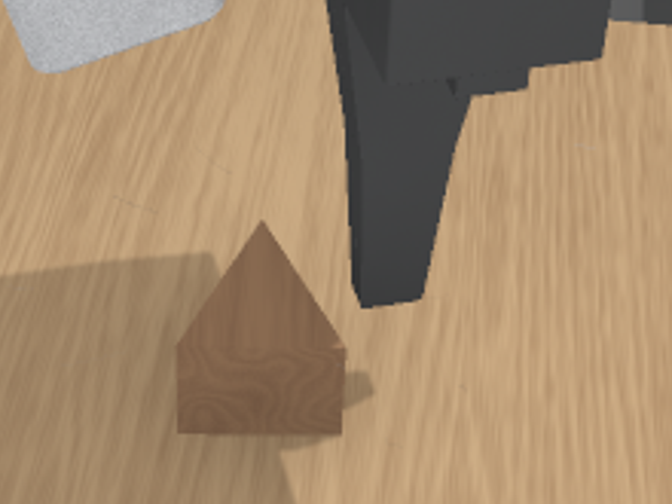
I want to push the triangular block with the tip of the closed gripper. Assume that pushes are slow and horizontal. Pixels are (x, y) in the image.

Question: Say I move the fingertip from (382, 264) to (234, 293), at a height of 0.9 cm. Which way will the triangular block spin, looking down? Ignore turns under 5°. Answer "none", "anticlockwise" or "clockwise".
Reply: anticlockwise

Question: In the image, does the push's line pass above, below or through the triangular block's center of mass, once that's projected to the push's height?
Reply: Above it

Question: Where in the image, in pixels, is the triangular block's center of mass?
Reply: (260, 346)
